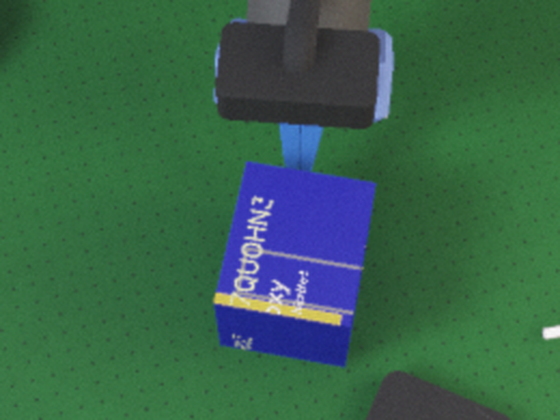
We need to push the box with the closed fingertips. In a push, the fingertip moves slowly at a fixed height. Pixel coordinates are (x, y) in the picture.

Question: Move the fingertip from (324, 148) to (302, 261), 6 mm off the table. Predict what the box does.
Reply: It slides along with almost no turn.
